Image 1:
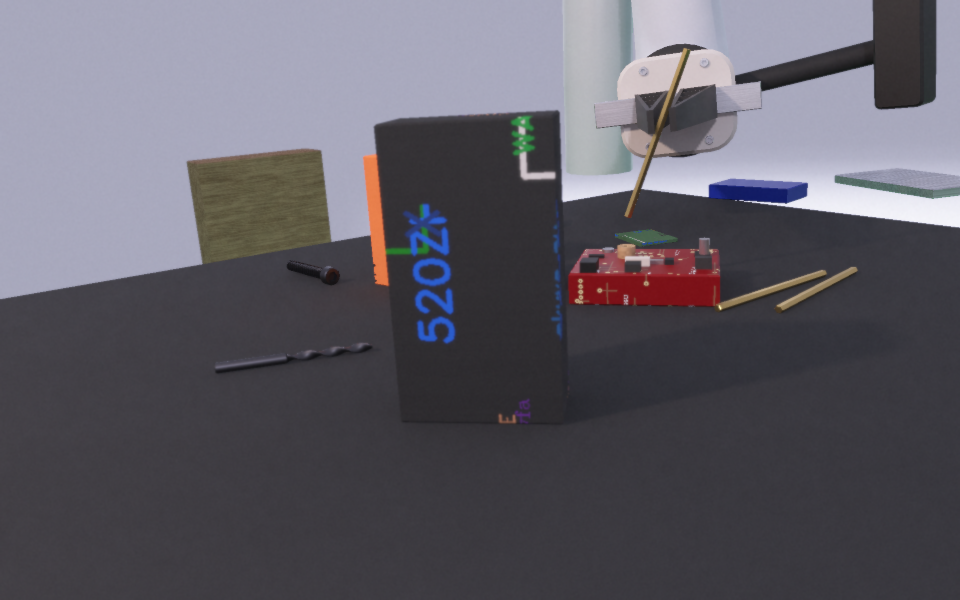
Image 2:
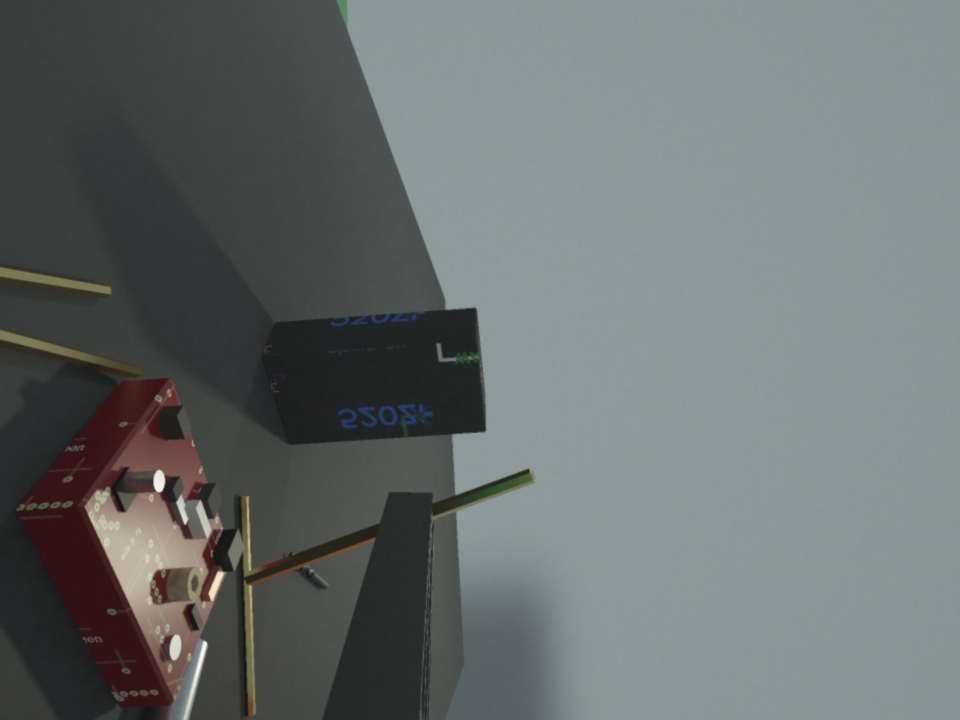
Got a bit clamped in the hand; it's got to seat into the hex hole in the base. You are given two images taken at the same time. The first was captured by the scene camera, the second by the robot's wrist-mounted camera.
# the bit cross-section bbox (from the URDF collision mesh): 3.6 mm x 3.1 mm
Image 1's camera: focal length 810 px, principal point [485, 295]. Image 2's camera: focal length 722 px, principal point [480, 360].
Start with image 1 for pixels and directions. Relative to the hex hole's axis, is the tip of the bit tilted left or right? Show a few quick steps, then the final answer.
Tip at [627, 216]
50 mm back along its center line: [665, 110]
If it were straight, that would be at [626, 104]
The difference has a component of 39.1 px right
At about 2.33 px/mm, that's 39.1 / 2.33 = 16.8 mm
Its back end leans asin(16.8 / 50) = 20° that way, so its tip points left
Answer: left
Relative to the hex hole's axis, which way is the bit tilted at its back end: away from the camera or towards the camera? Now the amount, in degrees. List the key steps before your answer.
If it were straight, the bit would be seen about 80° from end-on
It's seen about 77° from end-on
Its back end leans 80 - 77 = 3° towards the camera, so its tip points away from the camera
Answer: 3° towards
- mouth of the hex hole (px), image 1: [626, 245]
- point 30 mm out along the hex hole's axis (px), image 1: [625, 180]
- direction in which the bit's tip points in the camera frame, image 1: [-0.27, 0.89, 0.36]
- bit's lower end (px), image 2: [247, 579]
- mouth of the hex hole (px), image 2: [195, 583]
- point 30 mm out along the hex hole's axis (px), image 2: [314, 576]
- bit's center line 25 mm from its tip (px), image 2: [335, 547]
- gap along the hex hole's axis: 13.5 mm
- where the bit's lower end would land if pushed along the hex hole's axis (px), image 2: [194, 582]
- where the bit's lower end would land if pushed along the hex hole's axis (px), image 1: [628, 245]
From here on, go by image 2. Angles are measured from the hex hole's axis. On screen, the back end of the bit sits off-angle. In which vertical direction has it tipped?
Up
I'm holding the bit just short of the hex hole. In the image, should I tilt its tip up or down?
Up
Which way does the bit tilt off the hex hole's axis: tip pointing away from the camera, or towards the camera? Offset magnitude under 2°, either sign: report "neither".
away
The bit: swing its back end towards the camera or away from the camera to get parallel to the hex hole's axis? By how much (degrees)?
14° away
